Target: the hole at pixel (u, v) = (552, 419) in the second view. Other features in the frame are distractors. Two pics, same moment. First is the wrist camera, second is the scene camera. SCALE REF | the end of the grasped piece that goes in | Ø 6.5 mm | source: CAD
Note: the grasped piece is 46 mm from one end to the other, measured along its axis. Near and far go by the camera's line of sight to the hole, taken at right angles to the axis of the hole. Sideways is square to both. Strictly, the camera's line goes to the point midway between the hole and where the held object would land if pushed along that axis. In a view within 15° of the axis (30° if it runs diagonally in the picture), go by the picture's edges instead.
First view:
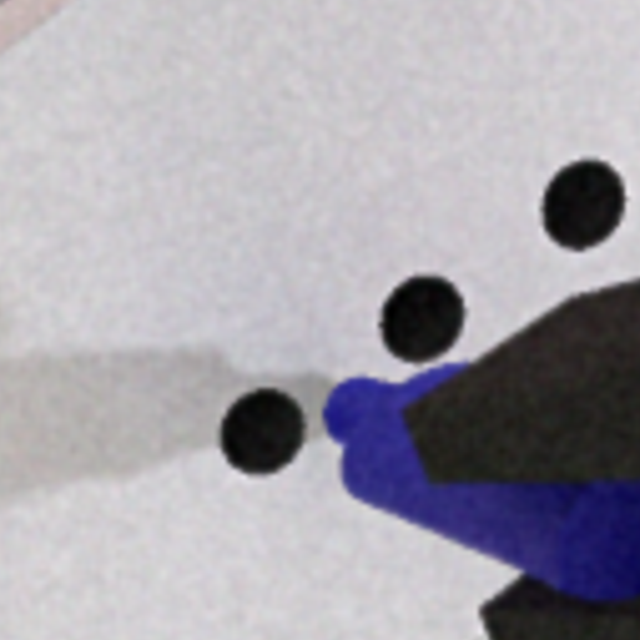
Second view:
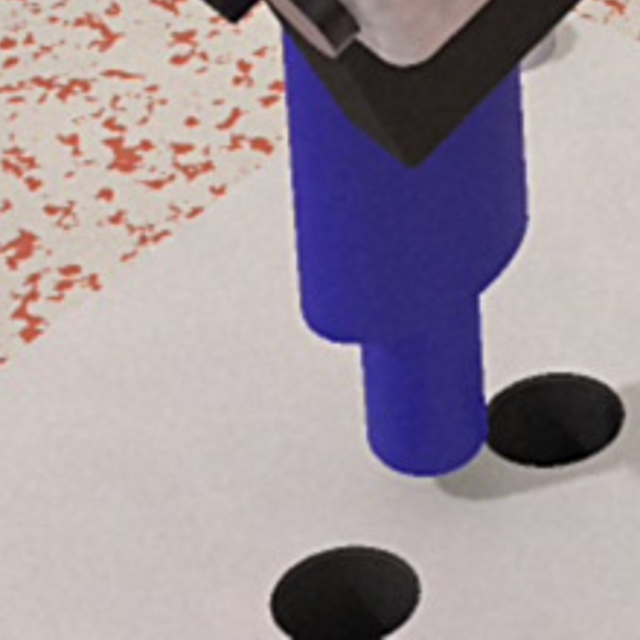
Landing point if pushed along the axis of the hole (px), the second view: (433, 478)
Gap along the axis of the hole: 3.0 mm
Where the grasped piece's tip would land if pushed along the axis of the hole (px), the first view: (343, 405)
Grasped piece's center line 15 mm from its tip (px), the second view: (414, 233)
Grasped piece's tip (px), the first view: (357, 412)
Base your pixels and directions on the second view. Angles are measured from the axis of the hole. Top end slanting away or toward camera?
toward
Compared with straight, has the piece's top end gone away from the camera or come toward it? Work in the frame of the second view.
Toward
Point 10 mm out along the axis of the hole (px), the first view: (306, 460)
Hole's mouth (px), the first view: (262, 432)
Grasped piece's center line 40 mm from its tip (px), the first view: (606, 493)
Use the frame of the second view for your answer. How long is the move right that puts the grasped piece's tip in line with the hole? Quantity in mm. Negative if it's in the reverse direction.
6.9
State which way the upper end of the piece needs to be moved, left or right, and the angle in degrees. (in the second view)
Left, 3 degrees
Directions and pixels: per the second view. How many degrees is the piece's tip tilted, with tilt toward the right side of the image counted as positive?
-3°
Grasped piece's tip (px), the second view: (426, 436)
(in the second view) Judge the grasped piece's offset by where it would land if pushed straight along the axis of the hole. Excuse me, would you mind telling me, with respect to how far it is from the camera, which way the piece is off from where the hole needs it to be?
Too near the camera
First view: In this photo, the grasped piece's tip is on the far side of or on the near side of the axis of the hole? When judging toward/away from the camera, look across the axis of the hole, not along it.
Far side
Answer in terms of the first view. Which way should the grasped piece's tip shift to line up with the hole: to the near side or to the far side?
Near side
